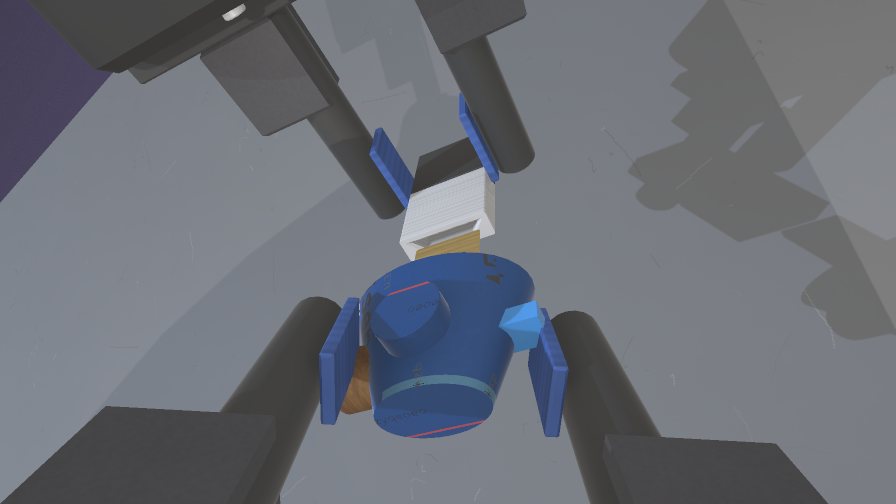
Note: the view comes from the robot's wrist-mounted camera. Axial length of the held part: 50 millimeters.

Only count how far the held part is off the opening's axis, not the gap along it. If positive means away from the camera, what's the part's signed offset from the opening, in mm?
-2 mm
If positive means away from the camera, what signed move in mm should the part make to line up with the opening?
+2 mm
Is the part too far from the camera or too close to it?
Too close to the camera, by 2 mm.
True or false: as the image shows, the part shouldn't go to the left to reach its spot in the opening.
False
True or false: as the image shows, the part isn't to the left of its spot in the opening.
True
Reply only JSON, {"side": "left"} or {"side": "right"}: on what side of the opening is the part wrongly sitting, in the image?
{"side": "right"}
